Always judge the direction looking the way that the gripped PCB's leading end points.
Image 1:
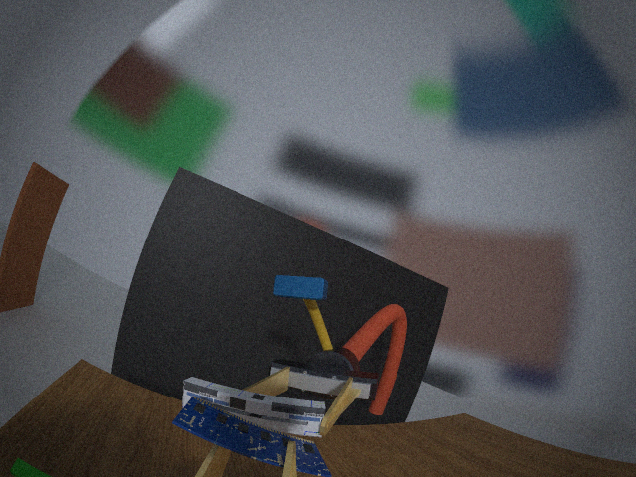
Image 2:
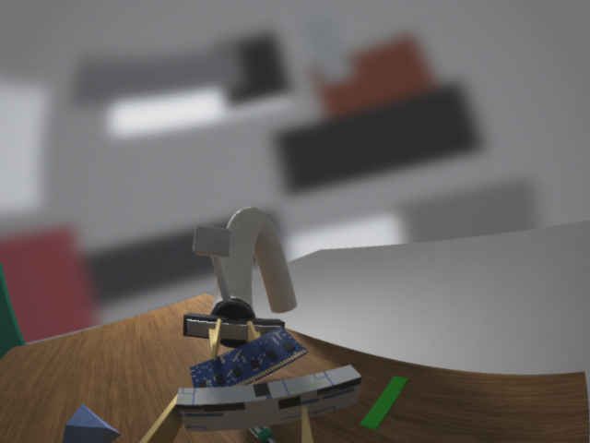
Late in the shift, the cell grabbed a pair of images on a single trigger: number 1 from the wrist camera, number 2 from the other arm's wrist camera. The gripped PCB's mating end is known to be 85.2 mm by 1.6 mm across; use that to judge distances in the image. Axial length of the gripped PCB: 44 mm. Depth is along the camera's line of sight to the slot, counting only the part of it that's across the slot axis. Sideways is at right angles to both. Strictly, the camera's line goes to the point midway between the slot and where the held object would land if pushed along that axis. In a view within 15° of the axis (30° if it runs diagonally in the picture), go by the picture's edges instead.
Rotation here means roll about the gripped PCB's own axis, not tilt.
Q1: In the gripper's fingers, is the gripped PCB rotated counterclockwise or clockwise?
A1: clockwise
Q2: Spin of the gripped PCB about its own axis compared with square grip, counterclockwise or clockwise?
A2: clockwise
